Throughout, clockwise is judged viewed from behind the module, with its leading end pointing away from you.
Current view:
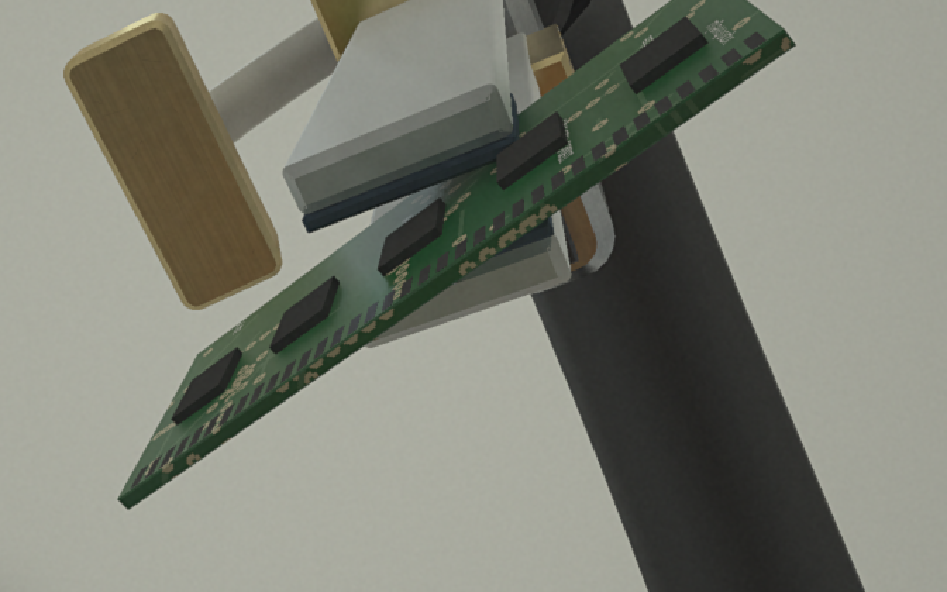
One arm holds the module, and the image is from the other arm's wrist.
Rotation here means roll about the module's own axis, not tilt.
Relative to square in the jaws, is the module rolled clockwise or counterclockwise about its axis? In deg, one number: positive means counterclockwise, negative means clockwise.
-16
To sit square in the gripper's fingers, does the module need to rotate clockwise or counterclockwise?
Counterclockwise
